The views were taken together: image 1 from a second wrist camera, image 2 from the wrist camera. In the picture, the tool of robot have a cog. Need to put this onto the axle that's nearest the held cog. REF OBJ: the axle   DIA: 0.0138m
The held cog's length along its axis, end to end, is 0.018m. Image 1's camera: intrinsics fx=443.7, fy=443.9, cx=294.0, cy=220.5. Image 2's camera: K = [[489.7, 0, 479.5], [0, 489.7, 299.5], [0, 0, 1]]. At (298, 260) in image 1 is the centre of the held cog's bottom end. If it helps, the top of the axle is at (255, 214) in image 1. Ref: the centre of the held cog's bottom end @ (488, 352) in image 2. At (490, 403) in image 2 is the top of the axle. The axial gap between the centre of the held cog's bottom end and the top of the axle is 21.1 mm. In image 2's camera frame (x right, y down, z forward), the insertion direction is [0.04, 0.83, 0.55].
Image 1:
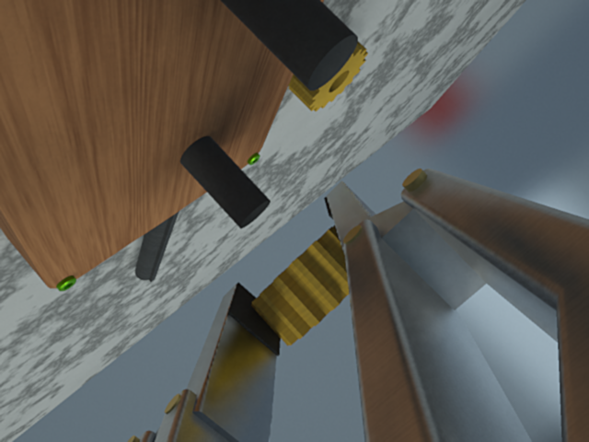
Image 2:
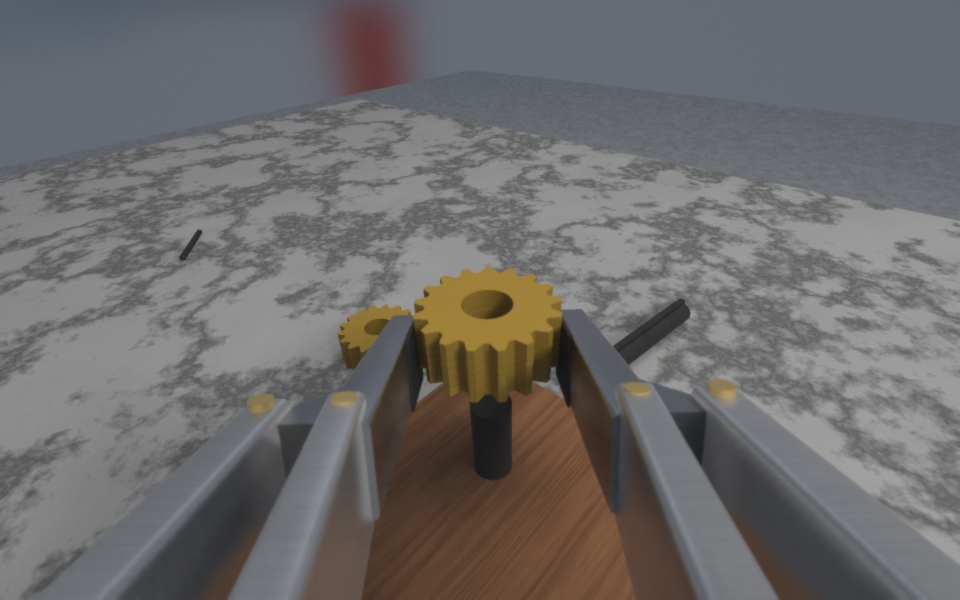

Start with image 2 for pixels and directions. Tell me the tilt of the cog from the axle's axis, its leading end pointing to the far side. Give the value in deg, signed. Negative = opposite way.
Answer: 0.0

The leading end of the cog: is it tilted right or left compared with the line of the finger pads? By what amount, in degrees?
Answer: 0.0 deg
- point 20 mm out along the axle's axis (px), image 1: (296, 258)
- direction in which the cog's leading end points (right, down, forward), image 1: [-0.68, -0.72, 0.12]
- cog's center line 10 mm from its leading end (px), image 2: (488, 325)
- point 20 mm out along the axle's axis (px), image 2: (489, 355)
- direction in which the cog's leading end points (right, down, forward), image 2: [0.04, 0.83, 0.55]
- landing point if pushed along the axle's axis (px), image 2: (490, 403)
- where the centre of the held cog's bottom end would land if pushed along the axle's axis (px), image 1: (255, 214)
